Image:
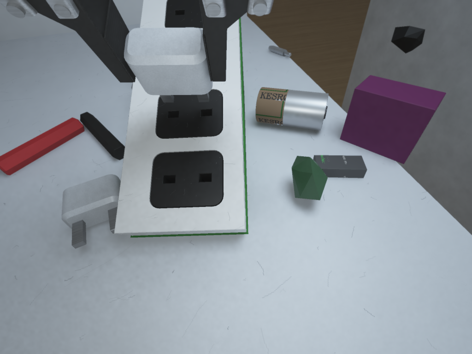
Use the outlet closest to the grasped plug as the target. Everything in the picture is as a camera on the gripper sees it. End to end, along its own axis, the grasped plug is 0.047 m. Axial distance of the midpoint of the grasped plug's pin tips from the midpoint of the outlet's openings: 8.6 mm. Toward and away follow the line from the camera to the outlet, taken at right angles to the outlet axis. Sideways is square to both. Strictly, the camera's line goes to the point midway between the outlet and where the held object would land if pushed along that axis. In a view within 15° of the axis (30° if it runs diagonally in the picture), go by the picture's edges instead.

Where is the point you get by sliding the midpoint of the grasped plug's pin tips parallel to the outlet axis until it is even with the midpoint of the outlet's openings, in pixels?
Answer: (190, 107)

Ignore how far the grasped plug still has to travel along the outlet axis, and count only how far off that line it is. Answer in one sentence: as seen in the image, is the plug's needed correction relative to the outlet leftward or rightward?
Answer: Its needed correction is leftward.

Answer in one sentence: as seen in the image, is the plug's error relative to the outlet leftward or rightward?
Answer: Its error is rightward.

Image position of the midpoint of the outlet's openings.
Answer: (189, 113)

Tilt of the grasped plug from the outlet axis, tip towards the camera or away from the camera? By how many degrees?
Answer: away, 4 deg

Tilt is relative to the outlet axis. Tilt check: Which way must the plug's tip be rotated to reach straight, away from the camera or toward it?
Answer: The tip must be rotated 4° toward the camera.

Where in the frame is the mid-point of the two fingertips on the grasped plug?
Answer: (173, 64)

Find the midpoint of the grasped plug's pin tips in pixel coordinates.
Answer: (186, 100)

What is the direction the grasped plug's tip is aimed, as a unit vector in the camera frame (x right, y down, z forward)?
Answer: [0.00, 0.24, 0.97]

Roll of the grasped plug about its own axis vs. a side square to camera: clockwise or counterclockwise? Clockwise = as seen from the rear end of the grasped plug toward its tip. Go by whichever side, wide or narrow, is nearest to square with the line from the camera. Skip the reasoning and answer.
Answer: clockwise

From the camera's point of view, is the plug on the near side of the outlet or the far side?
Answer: The far side.

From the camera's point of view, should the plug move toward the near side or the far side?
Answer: Toward the near side.

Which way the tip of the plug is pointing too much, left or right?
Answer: It points too much to the left.

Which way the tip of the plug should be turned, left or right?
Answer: It should be turned to the right.

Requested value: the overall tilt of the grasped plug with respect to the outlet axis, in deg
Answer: 4 deg
